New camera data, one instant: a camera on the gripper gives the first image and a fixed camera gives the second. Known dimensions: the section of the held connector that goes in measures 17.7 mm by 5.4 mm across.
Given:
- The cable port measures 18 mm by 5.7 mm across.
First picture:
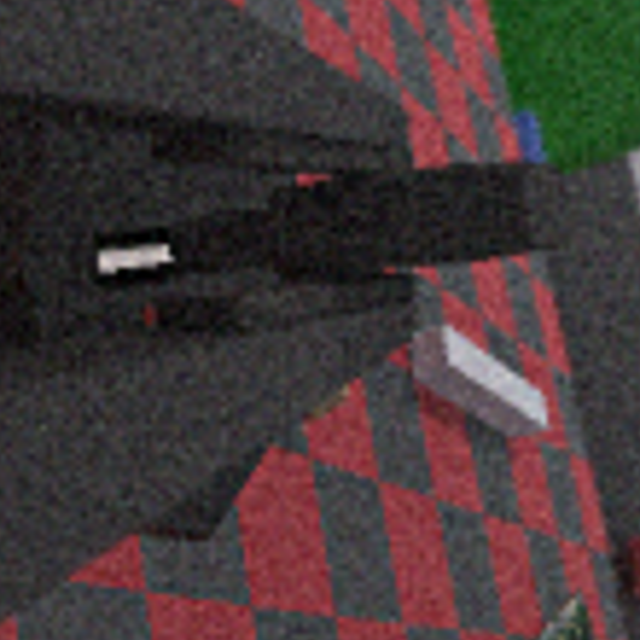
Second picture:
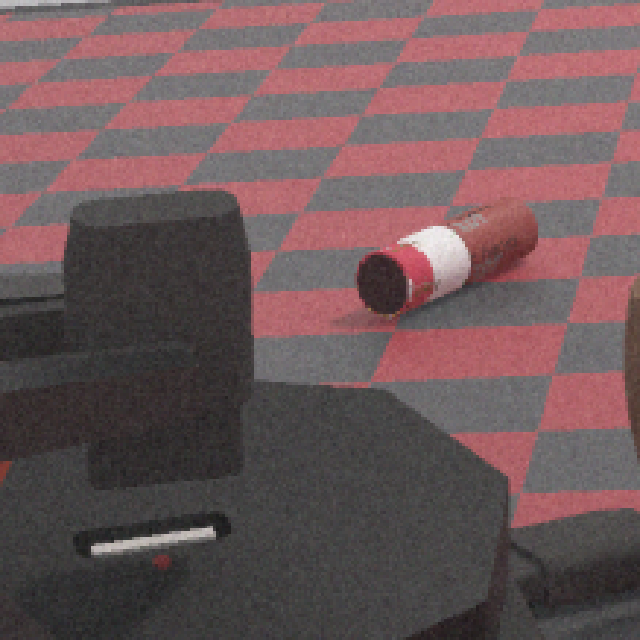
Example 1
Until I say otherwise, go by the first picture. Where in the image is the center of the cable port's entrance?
[143, 257]
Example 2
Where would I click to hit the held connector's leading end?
[217, 244]
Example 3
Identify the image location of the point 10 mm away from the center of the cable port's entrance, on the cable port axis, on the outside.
[235, 256]
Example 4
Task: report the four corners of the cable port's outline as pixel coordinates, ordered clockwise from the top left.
[93, 233], [184, 224], [186, 279], [96, 294]
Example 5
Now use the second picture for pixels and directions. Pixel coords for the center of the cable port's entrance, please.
[152, 534]
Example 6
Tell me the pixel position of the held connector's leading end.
[165, 473]
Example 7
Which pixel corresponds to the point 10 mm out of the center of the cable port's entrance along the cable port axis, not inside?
[148, 460]
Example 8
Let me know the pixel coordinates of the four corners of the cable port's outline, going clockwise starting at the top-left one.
[70, 532], [225, 509], [235, 536], [78, 560]
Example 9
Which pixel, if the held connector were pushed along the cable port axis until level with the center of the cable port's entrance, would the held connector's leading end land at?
[167, 526]
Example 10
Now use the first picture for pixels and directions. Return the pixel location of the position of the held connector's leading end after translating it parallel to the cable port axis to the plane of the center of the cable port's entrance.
[152, 245]
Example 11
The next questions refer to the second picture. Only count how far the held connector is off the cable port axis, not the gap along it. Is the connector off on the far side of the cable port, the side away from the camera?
Yes
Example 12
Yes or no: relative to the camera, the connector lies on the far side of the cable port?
Yes
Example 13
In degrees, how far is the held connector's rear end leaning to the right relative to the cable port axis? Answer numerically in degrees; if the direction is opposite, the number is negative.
1
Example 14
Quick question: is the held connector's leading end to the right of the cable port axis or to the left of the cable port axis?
Right
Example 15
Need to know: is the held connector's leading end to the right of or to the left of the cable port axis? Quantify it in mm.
Right, 2 mm
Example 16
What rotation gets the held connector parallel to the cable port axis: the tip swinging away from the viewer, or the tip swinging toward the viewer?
Away
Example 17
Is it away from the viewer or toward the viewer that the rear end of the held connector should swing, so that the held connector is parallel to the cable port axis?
Toward
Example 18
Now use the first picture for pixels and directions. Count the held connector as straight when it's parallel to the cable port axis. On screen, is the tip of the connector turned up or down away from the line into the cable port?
down
